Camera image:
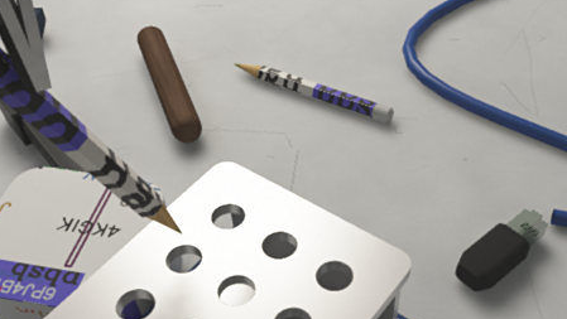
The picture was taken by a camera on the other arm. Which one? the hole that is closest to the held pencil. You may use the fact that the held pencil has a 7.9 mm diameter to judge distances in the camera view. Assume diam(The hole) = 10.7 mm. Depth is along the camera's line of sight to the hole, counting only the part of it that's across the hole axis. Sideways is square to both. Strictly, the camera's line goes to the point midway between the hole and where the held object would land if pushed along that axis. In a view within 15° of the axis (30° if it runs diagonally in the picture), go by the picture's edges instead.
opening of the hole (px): [184, 258]
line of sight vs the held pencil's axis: 43 deg
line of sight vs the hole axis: 40 deg
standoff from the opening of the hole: 0.69 cm
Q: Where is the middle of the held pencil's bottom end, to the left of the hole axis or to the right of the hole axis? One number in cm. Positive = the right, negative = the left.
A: 0.15
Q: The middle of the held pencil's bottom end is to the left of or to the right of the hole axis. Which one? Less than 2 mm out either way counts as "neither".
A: neither
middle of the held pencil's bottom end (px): [182, 233]
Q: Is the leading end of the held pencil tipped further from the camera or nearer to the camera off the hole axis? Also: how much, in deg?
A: further, 3 deg
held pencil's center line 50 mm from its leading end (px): [67, 132]
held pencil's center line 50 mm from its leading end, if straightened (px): [141, 95]
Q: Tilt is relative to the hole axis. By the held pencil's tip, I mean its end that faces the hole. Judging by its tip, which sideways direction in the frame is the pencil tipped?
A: Right
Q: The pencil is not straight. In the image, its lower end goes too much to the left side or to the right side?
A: right
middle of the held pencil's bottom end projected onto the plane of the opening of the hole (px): [186, 248]
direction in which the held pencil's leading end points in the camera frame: [0.33, 0.41, 0.85]
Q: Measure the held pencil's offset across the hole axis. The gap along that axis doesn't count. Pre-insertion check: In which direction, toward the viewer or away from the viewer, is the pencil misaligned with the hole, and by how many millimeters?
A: Away from the viewer, 3.6 mm
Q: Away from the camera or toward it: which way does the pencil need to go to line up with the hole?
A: toward
